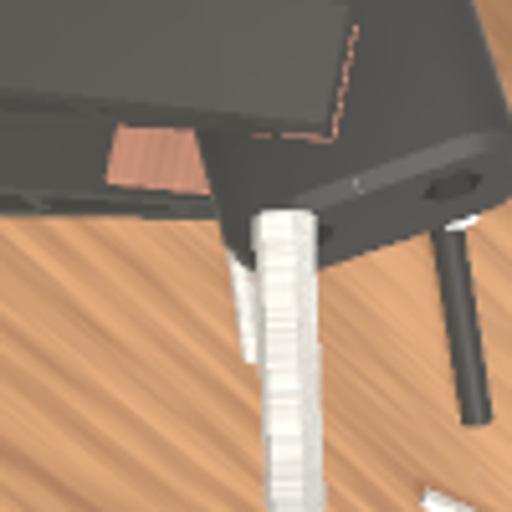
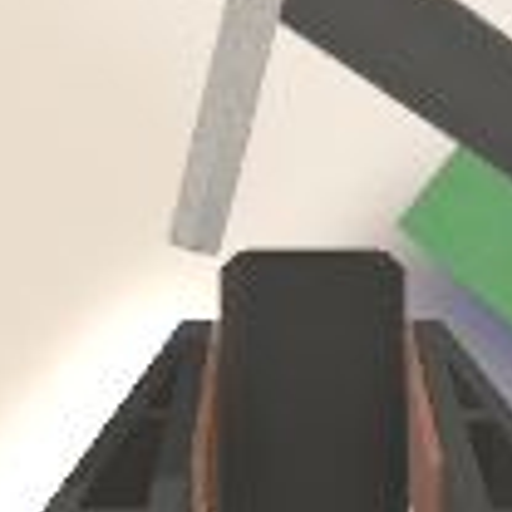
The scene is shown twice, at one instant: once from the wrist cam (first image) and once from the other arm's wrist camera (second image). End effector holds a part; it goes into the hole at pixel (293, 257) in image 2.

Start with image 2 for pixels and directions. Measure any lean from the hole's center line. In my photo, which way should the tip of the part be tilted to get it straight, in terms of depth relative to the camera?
Toward the camera
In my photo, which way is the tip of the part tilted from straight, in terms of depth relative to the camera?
Away from the camera
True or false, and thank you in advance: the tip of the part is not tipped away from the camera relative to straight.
False
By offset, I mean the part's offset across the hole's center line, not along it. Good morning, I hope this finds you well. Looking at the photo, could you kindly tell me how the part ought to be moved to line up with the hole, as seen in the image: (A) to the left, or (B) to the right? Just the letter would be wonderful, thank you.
B
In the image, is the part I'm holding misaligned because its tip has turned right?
No
